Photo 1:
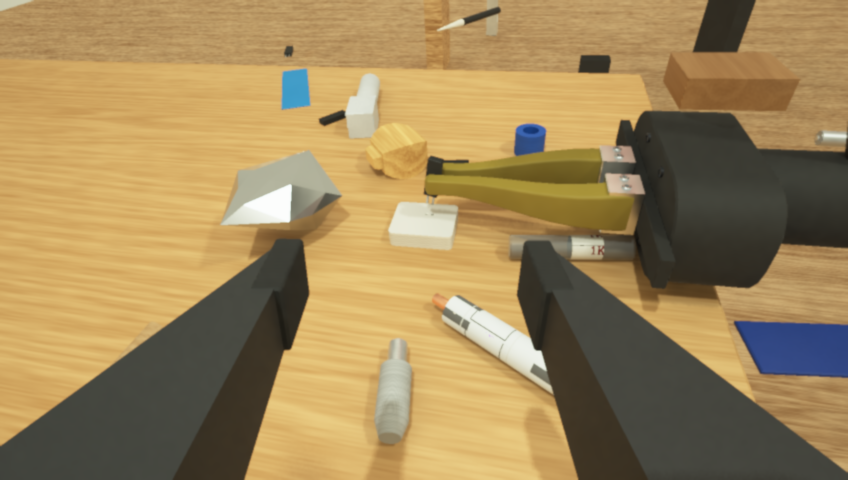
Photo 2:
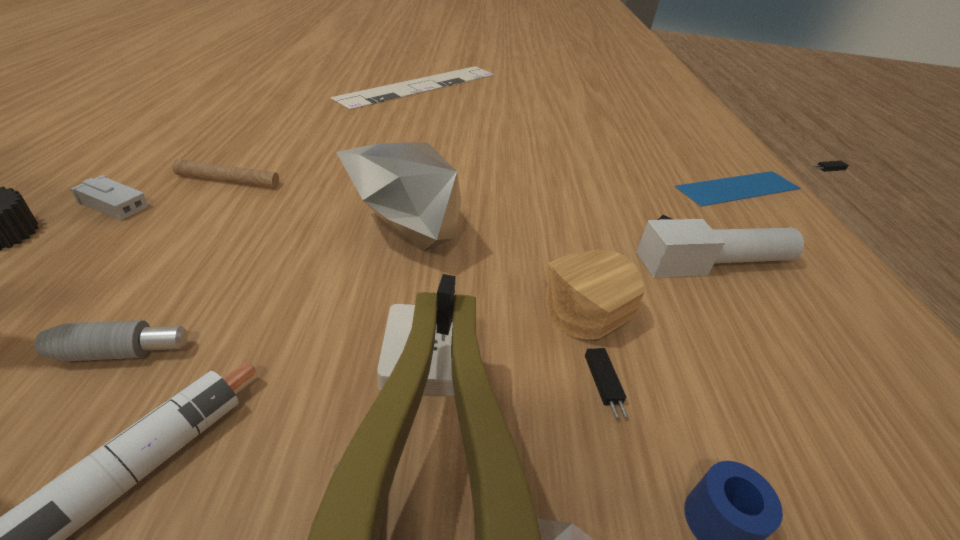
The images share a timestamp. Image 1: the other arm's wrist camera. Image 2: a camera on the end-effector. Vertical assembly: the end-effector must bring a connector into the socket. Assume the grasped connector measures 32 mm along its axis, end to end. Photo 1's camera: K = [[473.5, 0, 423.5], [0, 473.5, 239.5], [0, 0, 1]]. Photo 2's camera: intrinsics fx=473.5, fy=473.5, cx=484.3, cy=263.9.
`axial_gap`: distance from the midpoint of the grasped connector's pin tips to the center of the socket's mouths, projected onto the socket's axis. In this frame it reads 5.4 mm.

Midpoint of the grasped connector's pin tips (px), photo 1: (429, 203)
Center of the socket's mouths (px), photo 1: (429, 214)
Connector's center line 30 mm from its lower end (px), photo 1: (435, 161)
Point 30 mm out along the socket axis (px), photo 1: (427, 171)
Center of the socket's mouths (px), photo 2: (435, 344)
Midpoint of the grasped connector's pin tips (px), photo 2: (444, 336)
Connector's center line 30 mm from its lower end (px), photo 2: (446, 286)
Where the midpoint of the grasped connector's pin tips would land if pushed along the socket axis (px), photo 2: (443, 345)
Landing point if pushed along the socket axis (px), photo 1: (430, 211)
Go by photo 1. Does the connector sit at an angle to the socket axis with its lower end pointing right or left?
Left
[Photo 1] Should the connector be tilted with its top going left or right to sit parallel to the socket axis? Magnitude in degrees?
Left, 8.5°
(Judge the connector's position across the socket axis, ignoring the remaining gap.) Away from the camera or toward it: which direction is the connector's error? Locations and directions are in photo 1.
Away from the camera.
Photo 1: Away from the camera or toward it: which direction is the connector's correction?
Toward the camera.
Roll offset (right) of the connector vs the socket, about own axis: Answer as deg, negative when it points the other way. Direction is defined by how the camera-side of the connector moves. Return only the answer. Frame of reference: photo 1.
-9.9
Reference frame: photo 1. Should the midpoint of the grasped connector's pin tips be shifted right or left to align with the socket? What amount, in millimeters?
Left, 1 mm
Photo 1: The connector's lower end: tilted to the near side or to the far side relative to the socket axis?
Far side
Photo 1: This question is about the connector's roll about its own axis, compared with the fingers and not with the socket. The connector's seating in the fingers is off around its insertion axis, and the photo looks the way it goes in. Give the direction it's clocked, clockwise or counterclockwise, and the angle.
clockwise, 9.8°
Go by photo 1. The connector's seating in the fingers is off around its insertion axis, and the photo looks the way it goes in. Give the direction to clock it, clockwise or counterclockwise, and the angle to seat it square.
counterclockwise, 9.8°
